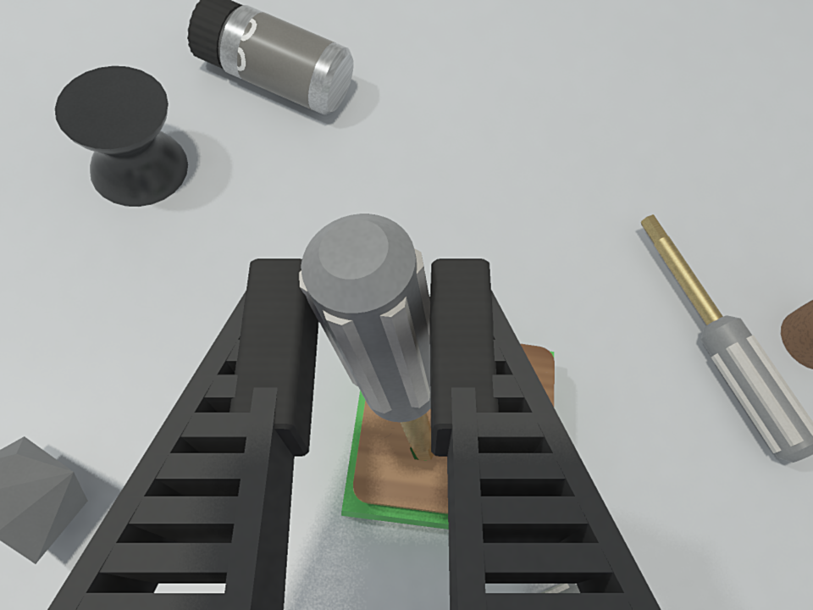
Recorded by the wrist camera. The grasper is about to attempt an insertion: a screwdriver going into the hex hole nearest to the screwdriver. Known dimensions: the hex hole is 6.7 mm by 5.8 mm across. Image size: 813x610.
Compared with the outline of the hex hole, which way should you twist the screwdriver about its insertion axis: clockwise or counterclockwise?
Twist it clockwise.
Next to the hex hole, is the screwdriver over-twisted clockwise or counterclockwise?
counterclockwise
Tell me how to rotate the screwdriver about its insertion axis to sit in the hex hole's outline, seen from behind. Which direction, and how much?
Clockwise, 6.2 degrees
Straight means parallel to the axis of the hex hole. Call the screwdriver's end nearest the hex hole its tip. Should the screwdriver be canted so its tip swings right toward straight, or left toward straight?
Left
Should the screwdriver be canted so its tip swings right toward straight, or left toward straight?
Left
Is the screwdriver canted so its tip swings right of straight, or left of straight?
Right
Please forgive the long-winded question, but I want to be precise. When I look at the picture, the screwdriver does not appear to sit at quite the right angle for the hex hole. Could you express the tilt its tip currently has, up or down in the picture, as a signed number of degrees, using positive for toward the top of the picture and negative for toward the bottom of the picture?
-2.4°
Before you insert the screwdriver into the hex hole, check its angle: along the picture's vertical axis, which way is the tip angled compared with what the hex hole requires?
Down
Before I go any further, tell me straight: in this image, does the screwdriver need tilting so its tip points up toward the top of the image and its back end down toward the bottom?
Yes
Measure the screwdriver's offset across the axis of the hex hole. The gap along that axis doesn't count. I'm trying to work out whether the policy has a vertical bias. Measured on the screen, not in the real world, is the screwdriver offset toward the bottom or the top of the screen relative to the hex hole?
Bottom
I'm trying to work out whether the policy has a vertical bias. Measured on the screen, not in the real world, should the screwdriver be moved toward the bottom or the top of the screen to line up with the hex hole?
Top
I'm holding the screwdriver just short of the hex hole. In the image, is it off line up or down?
down
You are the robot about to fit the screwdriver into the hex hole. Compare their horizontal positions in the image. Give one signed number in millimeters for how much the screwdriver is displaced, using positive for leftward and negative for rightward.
+1.4 mm
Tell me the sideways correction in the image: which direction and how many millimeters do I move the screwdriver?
Right, 1.4 mm
